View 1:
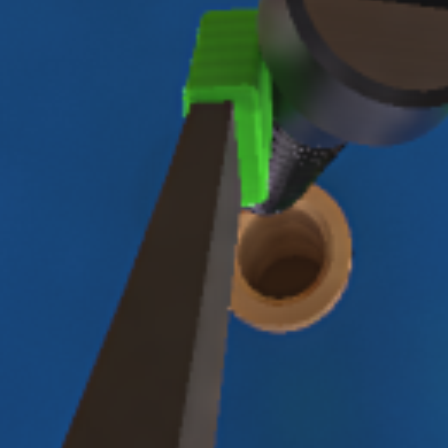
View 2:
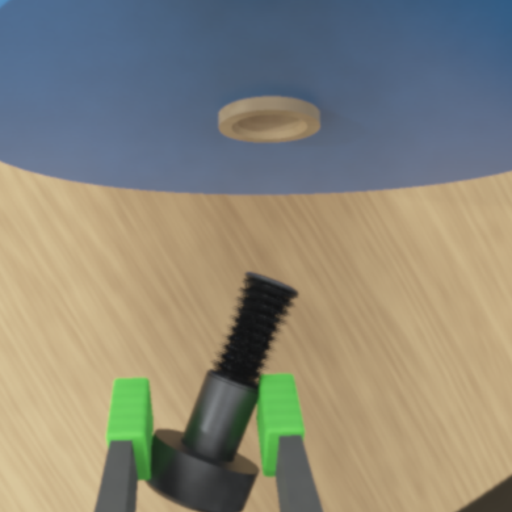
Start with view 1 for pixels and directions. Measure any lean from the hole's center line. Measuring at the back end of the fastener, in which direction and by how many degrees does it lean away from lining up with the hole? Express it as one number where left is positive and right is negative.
-22°

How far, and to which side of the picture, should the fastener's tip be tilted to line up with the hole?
22° to the right
